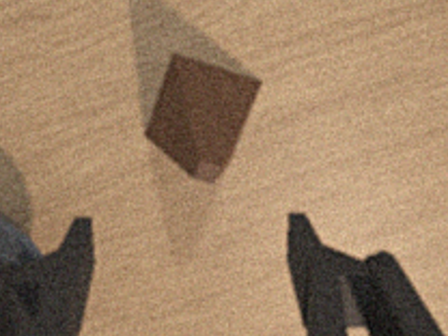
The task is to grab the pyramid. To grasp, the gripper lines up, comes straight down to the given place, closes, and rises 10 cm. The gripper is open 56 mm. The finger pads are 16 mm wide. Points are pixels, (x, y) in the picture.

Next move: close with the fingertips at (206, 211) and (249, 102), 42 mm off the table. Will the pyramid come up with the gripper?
Yes
